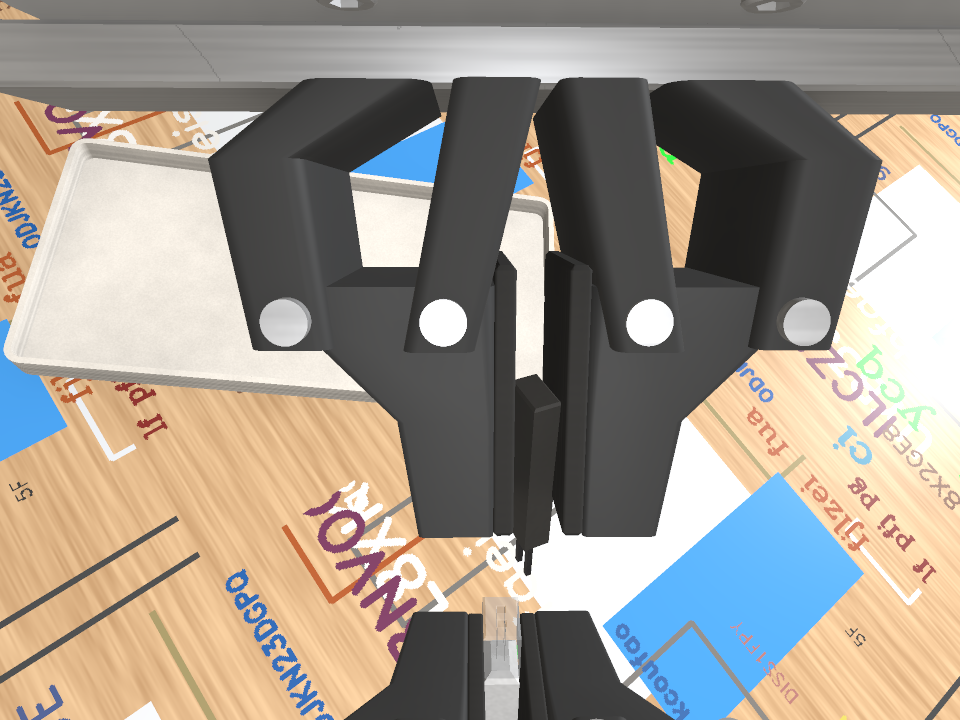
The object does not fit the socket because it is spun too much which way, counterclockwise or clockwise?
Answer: counterclockwise
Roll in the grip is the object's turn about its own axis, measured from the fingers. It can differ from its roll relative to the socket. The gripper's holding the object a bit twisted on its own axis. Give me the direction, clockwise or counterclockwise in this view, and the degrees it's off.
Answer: Counterclockwise, 24°
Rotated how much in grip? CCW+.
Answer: +24°
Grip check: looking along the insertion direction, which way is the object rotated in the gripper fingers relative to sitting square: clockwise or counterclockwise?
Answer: Counterclockwise
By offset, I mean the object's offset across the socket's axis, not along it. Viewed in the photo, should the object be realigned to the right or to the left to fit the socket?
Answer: Left
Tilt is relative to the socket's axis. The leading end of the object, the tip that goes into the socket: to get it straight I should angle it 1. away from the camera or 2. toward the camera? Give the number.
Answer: 2
